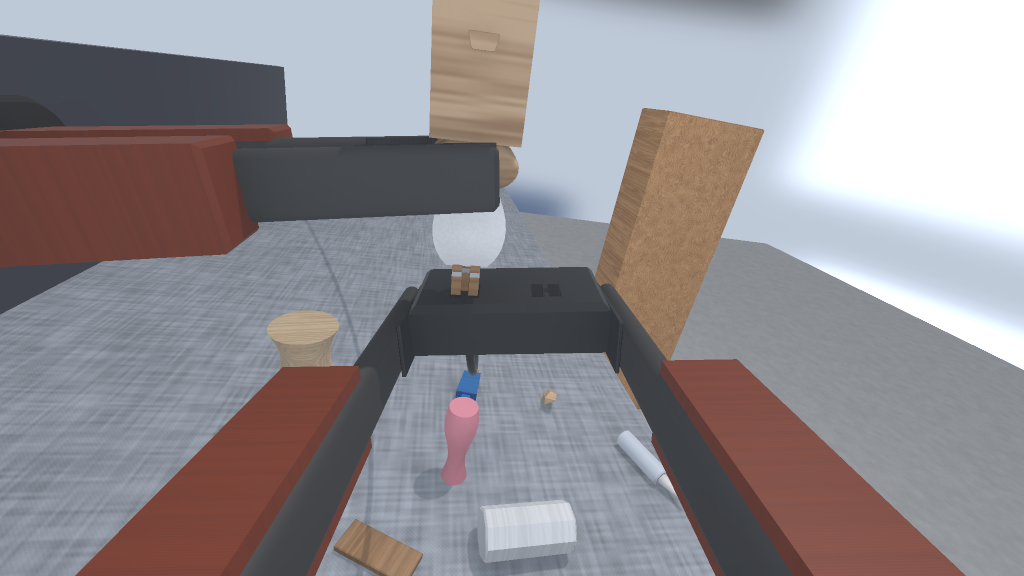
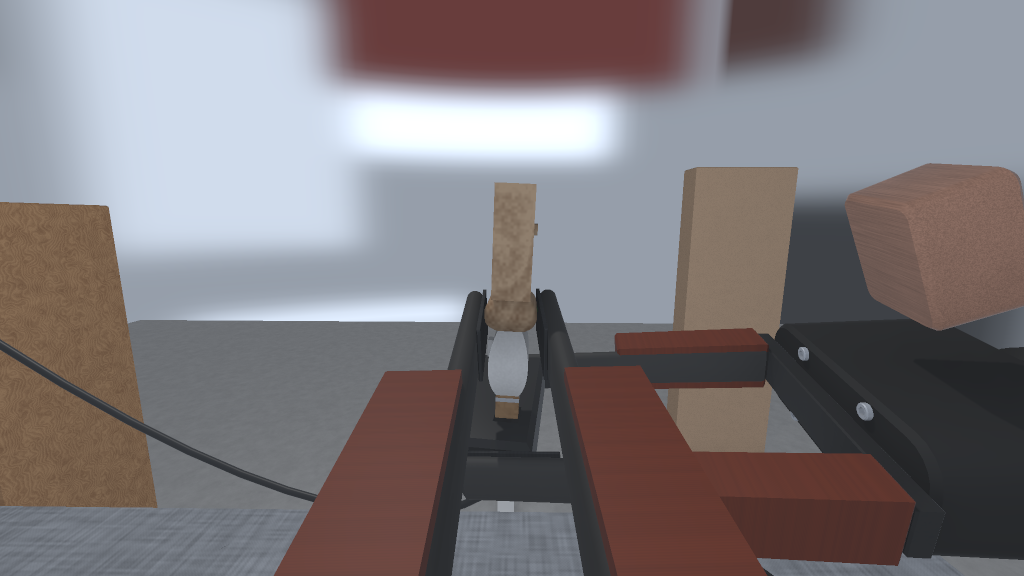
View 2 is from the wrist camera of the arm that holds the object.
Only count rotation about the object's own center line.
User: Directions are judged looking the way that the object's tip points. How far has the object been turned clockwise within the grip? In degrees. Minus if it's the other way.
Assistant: 4
